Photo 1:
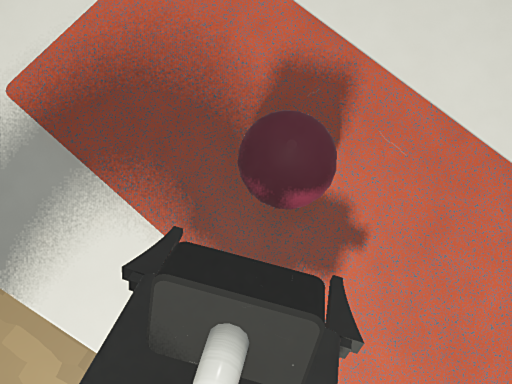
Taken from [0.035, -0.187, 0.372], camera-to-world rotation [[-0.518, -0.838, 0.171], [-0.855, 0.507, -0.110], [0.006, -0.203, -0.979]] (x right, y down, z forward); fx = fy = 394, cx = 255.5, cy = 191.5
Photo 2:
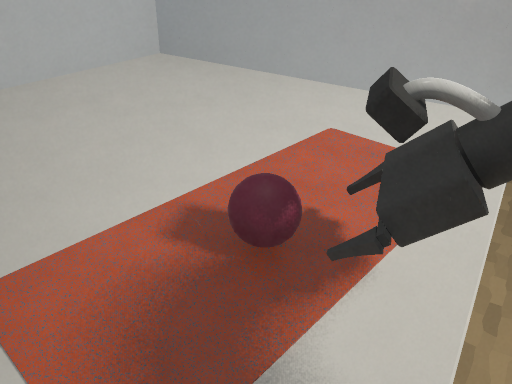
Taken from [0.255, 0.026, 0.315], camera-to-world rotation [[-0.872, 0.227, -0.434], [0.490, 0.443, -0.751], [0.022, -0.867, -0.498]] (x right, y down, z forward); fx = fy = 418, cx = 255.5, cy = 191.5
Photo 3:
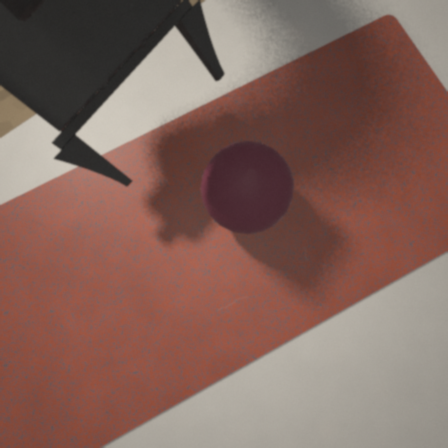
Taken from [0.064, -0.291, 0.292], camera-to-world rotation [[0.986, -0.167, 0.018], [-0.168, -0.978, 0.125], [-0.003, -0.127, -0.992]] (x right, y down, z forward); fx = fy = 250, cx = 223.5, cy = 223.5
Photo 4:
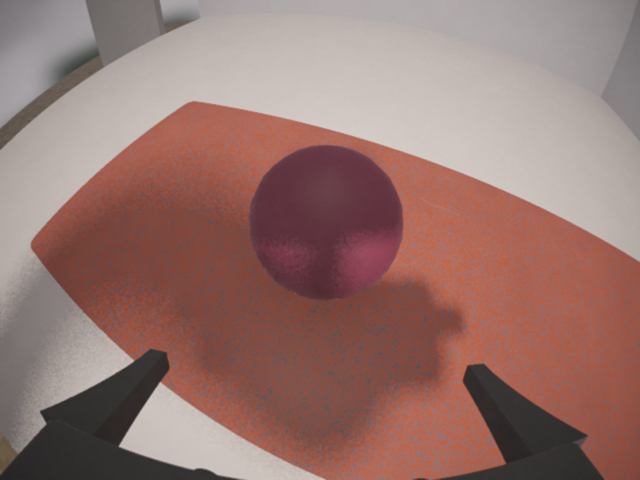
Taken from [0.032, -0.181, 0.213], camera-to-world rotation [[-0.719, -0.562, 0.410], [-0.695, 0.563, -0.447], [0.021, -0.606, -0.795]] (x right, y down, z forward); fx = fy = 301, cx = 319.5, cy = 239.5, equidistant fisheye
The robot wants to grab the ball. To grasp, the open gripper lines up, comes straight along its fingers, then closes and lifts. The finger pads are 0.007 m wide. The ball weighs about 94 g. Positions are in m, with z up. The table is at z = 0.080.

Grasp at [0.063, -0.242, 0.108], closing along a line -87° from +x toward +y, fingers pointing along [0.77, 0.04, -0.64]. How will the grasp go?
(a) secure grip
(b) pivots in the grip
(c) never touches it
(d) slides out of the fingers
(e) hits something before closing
d
